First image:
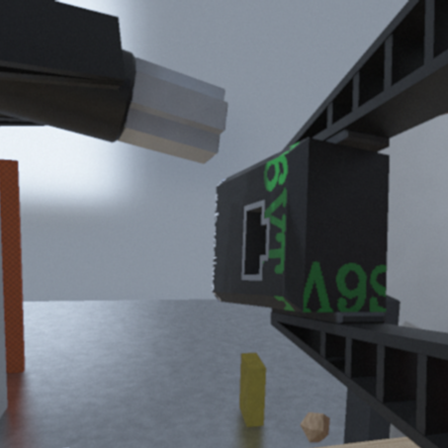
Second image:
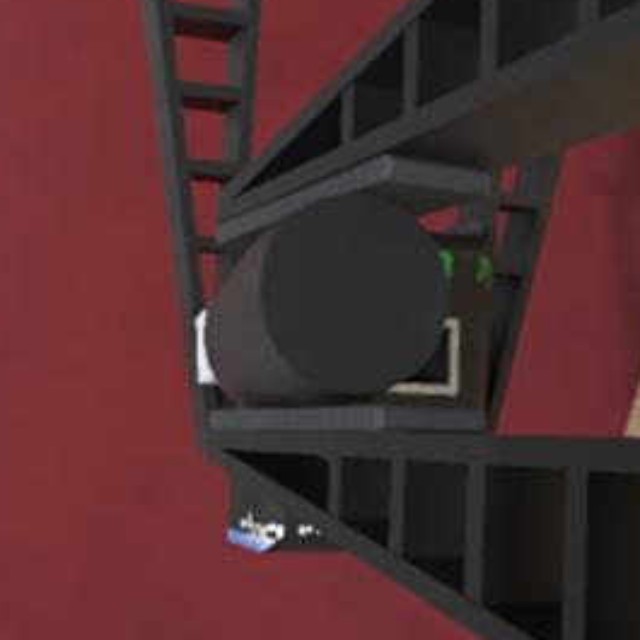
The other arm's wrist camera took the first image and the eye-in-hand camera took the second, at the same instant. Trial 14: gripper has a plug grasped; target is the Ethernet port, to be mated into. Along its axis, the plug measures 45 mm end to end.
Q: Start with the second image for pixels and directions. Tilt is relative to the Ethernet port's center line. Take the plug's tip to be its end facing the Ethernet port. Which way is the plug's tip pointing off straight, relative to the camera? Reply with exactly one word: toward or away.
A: away
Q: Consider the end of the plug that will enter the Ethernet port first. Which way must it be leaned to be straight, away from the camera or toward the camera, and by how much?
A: Toward the camera, 5°
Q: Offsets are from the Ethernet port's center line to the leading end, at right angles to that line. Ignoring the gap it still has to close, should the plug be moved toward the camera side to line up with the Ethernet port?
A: No
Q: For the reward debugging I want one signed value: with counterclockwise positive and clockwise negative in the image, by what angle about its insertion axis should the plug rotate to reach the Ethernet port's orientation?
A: -4°
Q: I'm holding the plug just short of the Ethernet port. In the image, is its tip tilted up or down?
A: Down
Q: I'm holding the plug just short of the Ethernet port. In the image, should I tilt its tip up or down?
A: Up
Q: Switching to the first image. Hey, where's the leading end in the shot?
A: (215, 127)
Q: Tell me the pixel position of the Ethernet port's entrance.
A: (253, 241)
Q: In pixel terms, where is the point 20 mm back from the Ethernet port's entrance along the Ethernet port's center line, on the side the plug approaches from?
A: (135, 231)
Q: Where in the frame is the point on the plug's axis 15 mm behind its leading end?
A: (125, 99)
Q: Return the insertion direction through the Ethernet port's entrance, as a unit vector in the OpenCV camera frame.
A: [0.86, 0.05, 0.52]
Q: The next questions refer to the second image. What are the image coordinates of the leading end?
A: (253, 350)
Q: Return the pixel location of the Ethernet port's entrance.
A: (402, 353)
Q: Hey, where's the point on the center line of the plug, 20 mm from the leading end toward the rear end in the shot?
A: (287, 331)
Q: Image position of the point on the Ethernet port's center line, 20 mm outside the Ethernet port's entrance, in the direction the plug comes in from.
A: (476, 340)
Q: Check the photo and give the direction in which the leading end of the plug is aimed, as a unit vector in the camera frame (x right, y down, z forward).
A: [-0.20, 0.05, 0.98]
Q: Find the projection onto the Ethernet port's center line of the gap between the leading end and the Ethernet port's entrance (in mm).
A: 7.4
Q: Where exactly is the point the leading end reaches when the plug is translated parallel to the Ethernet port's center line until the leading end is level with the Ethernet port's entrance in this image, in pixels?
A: (237, 354)
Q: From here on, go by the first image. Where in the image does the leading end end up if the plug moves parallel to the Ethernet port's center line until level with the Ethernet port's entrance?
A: (254, 135)
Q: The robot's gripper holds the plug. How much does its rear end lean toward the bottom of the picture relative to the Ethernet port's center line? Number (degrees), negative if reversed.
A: -6
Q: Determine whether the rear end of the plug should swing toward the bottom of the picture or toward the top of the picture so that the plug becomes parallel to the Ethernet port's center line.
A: Down
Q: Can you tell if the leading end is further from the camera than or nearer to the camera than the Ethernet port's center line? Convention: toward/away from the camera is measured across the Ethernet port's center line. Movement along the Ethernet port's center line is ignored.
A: Further
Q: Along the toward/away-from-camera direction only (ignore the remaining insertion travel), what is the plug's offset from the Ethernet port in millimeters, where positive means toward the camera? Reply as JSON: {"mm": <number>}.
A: {"mm": -5.3}
